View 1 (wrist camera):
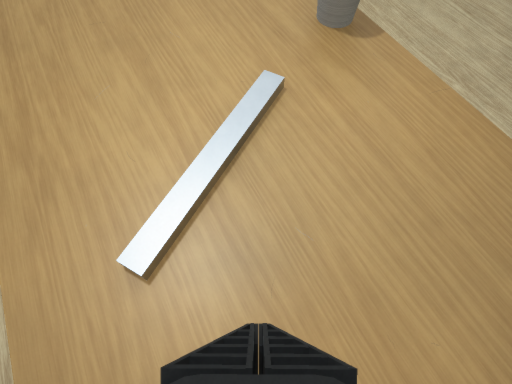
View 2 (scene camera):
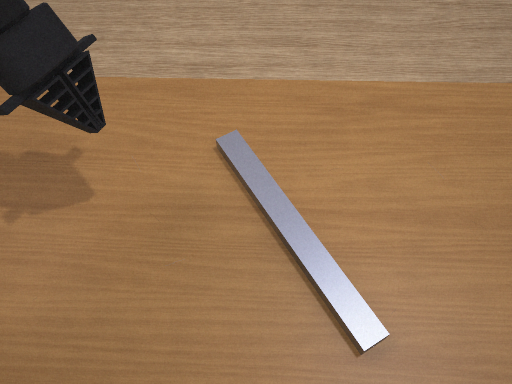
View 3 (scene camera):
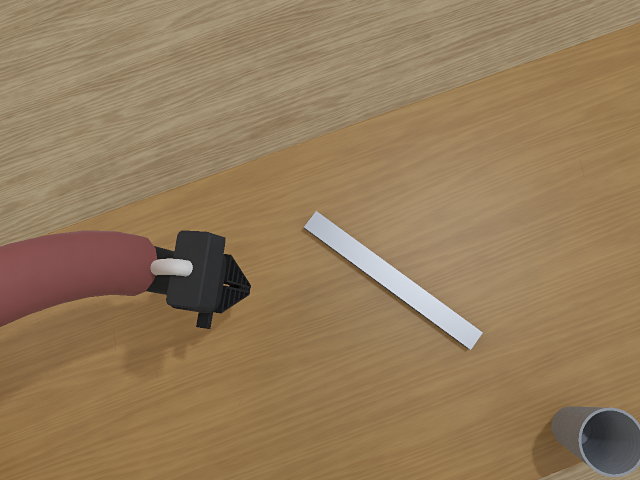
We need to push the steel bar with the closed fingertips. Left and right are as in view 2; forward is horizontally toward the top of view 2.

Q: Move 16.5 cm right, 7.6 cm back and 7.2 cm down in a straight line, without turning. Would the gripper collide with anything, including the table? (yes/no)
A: no
